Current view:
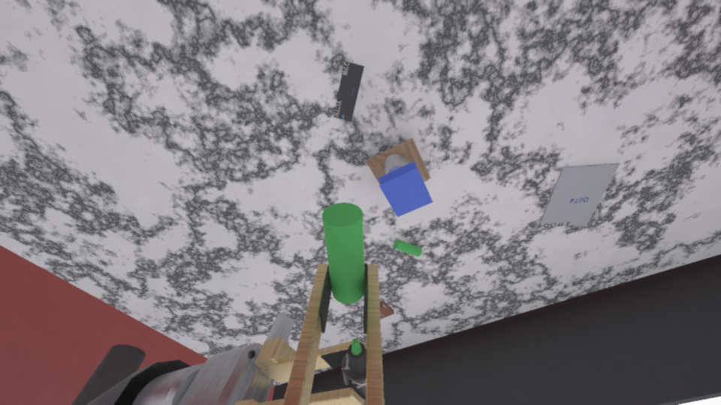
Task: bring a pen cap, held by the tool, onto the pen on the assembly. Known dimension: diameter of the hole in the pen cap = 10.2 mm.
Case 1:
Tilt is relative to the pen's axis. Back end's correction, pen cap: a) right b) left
b
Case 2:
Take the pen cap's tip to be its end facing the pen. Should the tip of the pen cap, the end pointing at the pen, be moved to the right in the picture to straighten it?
Yes
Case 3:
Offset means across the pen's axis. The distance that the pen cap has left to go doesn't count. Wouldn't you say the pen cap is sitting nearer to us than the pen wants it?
No
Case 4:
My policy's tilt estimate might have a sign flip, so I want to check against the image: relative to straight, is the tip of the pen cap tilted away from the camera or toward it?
The tip is tilted away from the camera.
